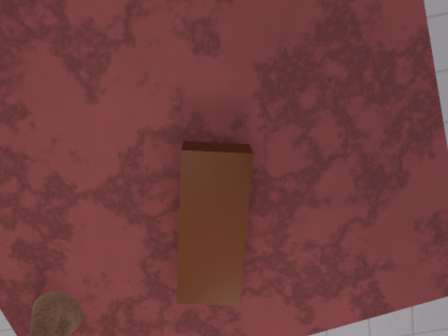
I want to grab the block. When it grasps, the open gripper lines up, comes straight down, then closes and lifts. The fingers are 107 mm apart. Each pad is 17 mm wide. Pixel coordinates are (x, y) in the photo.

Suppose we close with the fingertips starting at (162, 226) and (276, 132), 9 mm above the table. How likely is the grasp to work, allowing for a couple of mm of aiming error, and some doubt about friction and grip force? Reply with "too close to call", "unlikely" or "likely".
too close to call
